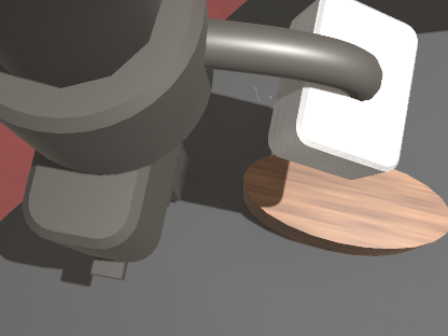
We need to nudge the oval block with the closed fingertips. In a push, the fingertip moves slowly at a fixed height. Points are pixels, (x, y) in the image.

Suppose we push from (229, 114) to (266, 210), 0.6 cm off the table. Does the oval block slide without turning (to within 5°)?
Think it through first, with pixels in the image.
In the image, it goes mostly down.
The center of mass is at (340, 206). Projected to the push's height, it's at (337, 210).
The push's line passes left of the center of mass.
Pushing down, left of the center of mass, turns it counterclockwise.
Answer: No.
